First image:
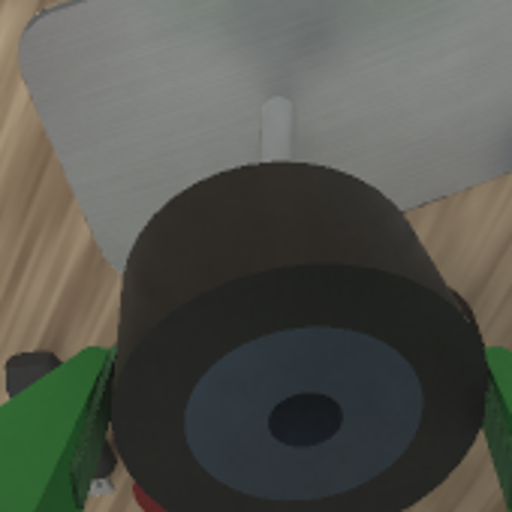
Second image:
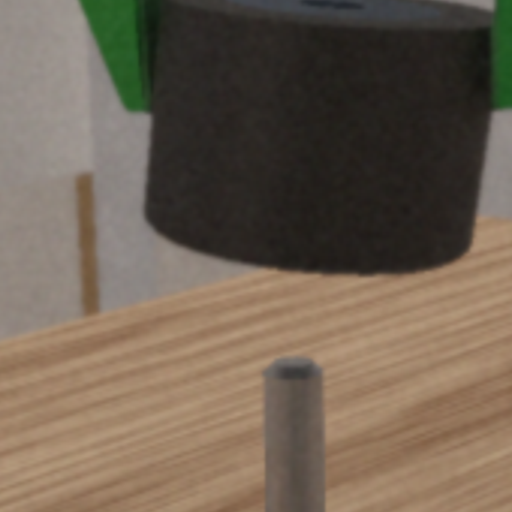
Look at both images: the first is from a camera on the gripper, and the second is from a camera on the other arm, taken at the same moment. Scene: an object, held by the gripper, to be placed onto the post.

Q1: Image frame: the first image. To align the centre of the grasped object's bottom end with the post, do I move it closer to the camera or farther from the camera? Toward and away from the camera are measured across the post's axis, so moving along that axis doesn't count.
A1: Farther

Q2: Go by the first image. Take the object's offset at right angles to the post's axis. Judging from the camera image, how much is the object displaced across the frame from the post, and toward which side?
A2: 0.6 mm toward the right

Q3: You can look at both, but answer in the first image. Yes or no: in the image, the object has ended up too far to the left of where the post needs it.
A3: No
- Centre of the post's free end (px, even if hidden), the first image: (271, 254)
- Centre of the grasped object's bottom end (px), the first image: (275, 293)
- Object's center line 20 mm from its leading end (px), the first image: (303, 410)
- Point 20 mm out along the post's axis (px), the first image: (266, 350)
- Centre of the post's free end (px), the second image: (293, 361)
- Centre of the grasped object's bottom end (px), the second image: (304, 234)
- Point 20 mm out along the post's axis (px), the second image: (290, 153)
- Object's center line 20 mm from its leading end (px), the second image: (330, 19)
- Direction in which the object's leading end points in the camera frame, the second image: [-0.05, 0.93, 0.36]
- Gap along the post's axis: 12.0 mm
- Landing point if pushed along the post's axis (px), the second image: (305, 356)
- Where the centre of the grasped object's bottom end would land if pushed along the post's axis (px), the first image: (277, 240)

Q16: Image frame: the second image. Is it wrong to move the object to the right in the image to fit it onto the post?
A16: Yes

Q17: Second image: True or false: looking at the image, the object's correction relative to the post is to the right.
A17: False
